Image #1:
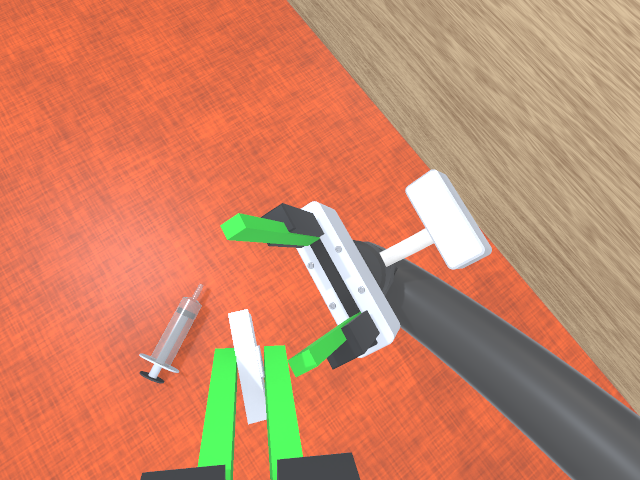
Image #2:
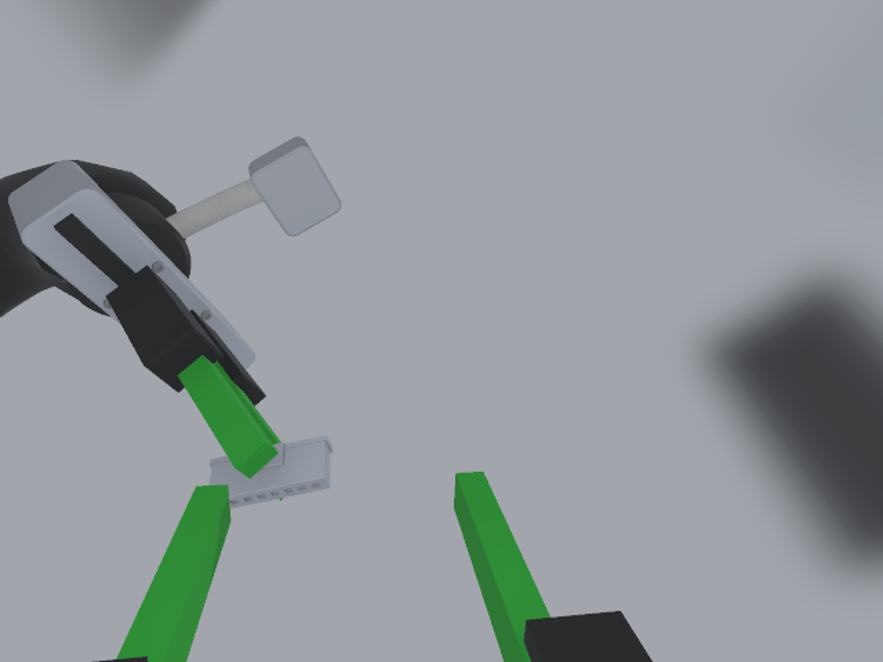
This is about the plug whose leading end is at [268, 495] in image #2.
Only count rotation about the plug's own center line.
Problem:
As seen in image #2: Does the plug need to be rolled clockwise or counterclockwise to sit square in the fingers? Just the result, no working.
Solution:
counterclockwise
